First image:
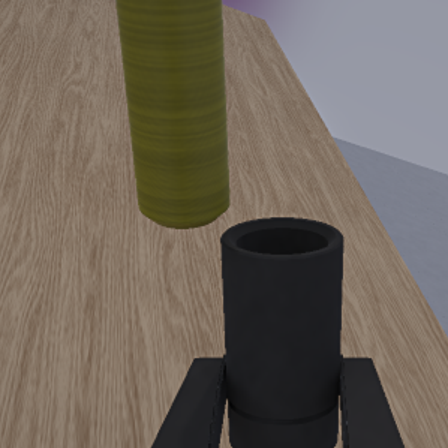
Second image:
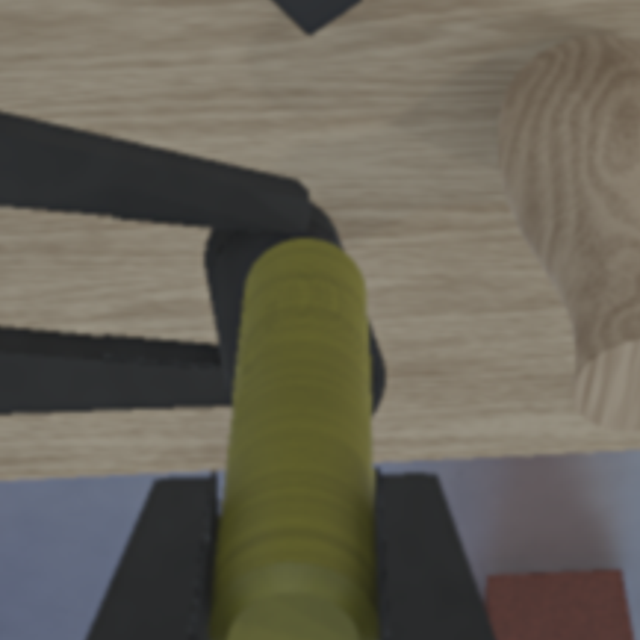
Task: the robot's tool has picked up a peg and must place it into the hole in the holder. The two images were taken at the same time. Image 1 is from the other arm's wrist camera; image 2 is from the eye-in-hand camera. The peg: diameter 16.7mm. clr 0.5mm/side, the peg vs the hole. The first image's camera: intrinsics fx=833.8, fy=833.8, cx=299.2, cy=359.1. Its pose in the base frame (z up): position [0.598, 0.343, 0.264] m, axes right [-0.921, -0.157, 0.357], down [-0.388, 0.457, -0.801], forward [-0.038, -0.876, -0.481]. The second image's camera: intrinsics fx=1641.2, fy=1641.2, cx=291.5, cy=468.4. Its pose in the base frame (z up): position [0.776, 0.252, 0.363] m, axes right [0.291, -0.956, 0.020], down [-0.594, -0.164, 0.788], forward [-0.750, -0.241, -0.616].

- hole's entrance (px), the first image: (282, 235)
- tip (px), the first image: (185, 213)
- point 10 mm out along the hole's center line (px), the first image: (281, 184)
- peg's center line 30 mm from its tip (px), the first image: (172, 46)
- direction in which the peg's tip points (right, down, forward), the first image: [-0.01, 0.81, 0.59]
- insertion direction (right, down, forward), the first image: [0.00, 0.89, 0.46]
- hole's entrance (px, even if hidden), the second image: (307, 384)
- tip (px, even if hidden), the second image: (306, 289)
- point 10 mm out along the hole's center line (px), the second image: (316, 418)
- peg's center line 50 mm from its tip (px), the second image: (299, 479)
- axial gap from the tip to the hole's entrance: 5 mm
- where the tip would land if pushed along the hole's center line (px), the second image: (301, 272)
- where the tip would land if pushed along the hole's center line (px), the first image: (187, 240)
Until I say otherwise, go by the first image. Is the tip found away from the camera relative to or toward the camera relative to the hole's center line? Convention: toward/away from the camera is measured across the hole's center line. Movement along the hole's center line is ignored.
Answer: toward
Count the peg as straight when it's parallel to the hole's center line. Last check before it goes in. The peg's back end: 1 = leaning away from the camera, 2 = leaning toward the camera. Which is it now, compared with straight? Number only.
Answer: 2
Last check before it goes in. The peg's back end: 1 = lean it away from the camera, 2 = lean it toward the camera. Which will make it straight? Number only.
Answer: 1
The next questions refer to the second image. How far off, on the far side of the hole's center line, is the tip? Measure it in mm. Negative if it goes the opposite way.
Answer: -18
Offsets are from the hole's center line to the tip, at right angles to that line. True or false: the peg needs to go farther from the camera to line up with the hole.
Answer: True
